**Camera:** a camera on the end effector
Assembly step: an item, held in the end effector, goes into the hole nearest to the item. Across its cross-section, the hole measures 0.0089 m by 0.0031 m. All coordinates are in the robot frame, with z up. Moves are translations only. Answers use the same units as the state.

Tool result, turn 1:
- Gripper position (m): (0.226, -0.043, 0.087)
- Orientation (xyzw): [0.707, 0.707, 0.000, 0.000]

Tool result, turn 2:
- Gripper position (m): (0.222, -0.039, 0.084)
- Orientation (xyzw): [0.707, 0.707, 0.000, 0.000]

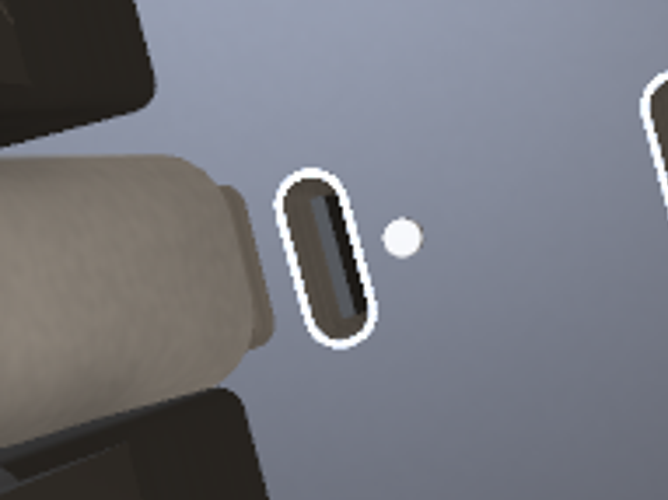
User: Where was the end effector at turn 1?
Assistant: (0.226, -0.043, 0.087)
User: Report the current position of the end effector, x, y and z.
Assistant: (0.222, -0.039, 0.084)
